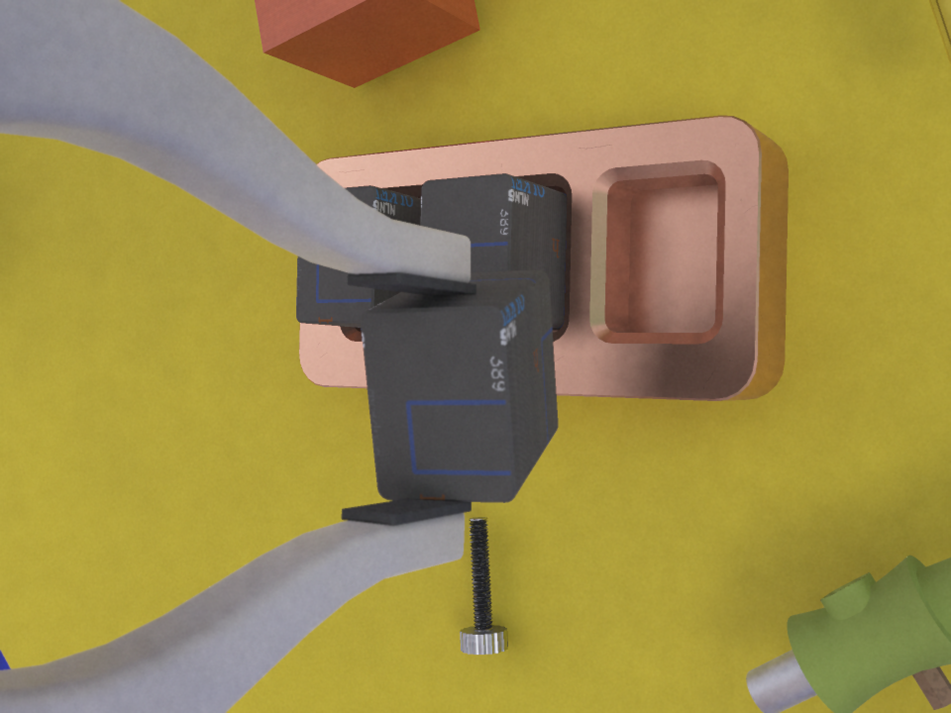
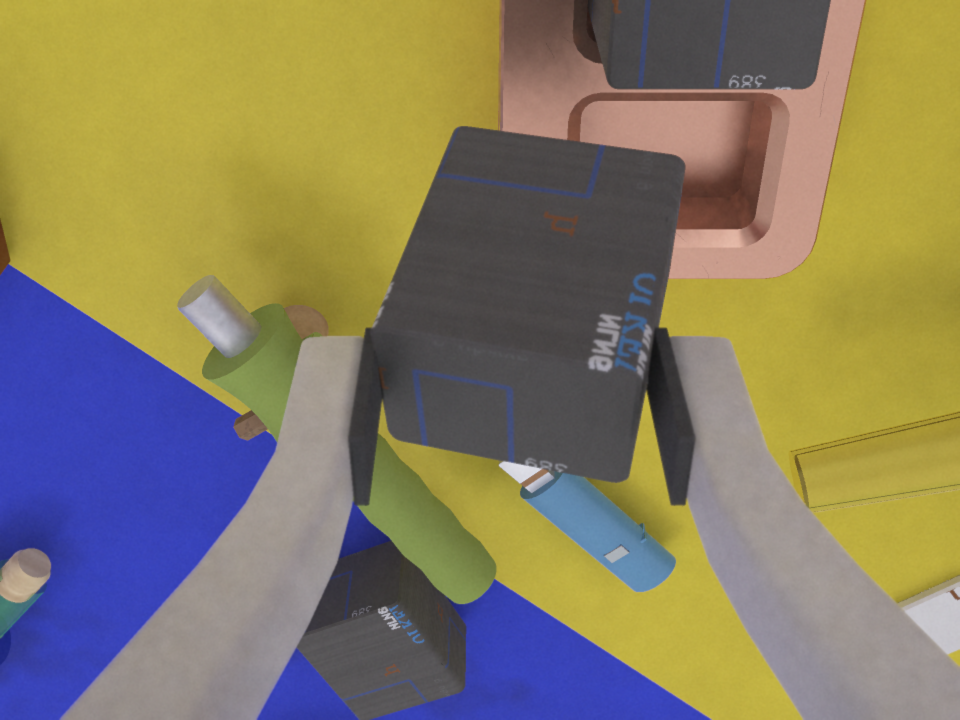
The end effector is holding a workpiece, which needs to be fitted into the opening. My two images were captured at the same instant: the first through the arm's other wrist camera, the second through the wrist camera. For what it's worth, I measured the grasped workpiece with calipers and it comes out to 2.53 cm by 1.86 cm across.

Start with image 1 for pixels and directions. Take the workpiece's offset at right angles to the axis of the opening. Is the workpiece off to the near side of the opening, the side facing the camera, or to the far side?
far
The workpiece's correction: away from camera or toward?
Toward the camera.
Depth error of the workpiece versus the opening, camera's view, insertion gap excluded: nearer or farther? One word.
farther
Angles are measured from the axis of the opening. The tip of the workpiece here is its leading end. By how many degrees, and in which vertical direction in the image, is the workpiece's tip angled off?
12° up
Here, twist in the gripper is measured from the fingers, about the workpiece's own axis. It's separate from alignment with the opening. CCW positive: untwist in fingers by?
-2°
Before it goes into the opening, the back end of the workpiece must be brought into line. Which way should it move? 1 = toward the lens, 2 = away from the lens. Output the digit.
2
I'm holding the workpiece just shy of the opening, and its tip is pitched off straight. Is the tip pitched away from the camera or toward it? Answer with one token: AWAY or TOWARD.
AWAY
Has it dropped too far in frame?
Yes
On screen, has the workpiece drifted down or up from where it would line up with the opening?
Down
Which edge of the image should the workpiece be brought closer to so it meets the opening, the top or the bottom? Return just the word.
top
